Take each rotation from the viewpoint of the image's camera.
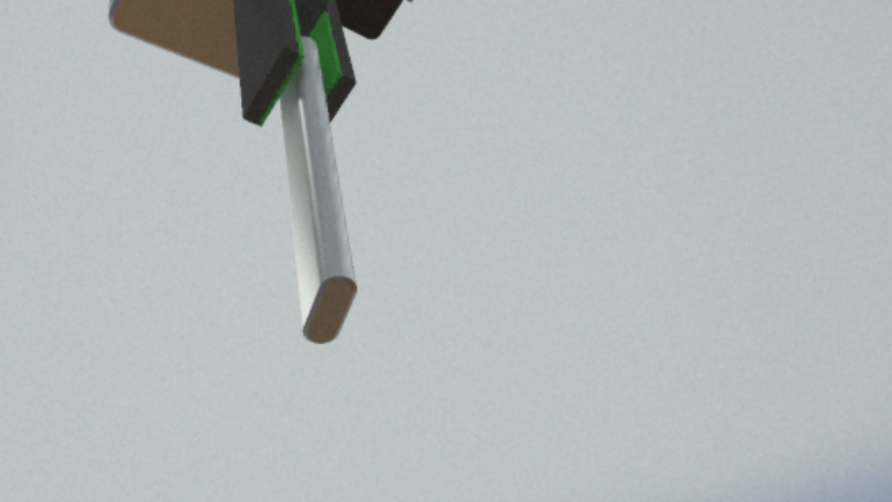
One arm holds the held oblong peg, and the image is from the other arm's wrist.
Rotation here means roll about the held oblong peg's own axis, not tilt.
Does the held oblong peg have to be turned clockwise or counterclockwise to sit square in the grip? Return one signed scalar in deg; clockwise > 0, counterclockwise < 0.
+14

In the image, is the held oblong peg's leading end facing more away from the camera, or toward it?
Toward

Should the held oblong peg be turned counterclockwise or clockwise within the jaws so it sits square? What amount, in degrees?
Clockwise, 14°
